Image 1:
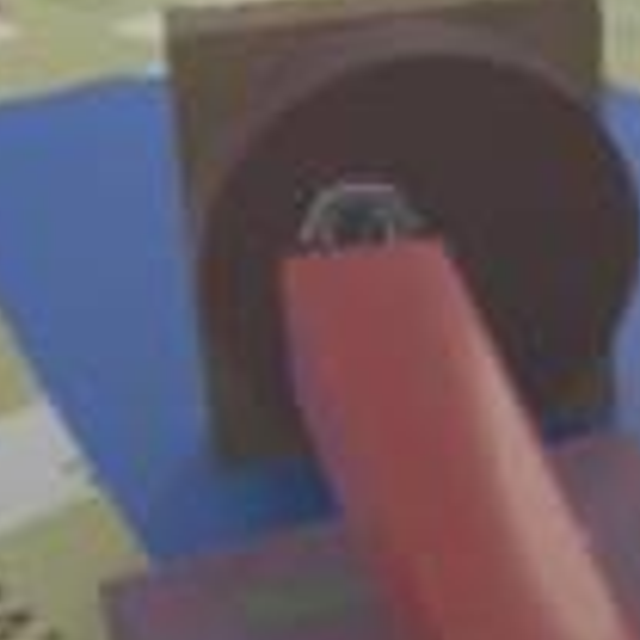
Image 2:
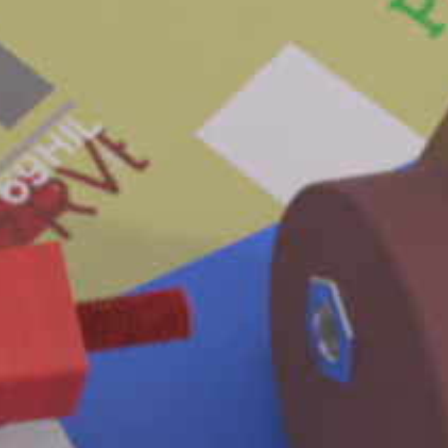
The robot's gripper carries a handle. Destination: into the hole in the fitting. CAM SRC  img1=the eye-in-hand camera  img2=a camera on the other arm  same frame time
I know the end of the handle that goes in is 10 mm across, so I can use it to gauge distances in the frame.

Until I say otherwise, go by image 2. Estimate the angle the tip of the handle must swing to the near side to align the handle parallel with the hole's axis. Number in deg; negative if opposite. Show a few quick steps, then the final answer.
If it were straight, the handle would be seen about 77° from end-on
It's seen about 74° from end-on
Its rear end leans 77 - 74 = 3° to the near side, so its tip points to the far side
Answer: +3

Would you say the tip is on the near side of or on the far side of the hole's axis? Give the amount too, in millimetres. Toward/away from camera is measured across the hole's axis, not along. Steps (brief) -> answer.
Image 2: tip at x=184, y=313, hole at x=327, y=330
Image 1: tip at x=348, y=271, hole at x=360, y=234
Let g be the gap along the axis, d the offset away from image 2's camera, and s the offset downward in image 2
s ≈ -7.2 mm
In image 2 it looks 23.4 mm out along the axis: 0.94 g + 0.33 d + 0.01 s = 23.4
In image 1 it looks -4.2 mm across the axis (right is positive): -0.6 d + 0.8 s = -4.2
Solving: g = 25.9 mm, d = -2.6 mm
Answer: near side, 2.6 mm

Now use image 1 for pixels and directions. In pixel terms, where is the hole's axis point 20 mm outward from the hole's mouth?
x=380, y=279

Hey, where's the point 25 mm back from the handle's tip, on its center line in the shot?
x=374, y=330

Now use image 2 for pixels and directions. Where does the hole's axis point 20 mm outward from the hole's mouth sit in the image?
x=219, y=348

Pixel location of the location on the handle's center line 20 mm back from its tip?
x=74, y=329

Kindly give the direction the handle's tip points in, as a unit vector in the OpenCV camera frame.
[0.98, -0.13, 0.13]

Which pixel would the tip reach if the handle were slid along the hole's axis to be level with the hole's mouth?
x=324, y=289

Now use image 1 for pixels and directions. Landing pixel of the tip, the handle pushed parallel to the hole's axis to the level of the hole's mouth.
x=326, y=213
